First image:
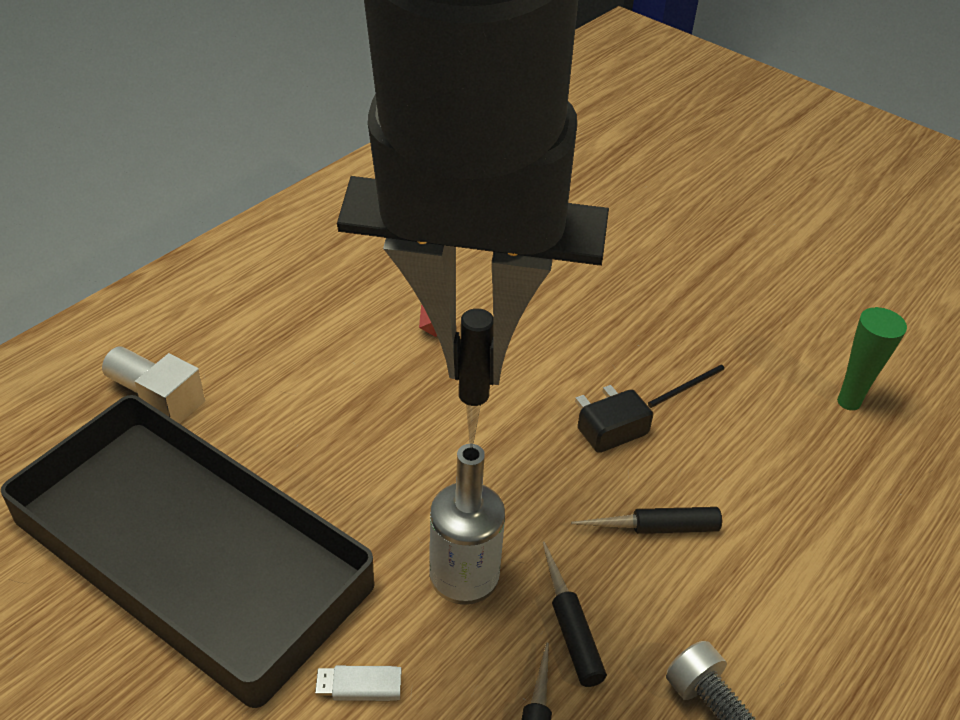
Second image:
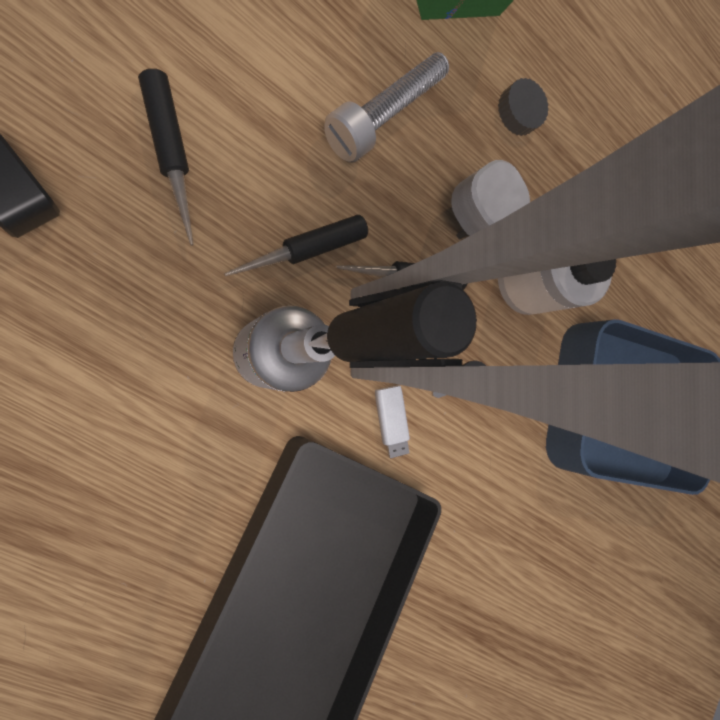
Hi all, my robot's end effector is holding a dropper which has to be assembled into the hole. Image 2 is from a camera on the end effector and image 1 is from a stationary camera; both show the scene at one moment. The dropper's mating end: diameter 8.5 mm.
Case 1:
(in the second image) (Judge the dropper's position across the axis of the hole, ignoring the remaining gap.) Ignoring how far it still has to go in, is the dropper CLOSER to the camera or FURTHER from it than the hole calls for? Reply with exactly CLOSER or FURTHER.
CLOSER
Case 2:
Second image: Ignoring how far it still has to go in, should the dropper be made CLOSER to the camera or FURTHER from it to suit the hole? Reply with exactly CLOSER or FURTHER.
FURTHER
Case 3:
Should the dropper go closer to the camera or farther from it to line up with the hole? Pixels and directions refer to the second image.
Farther
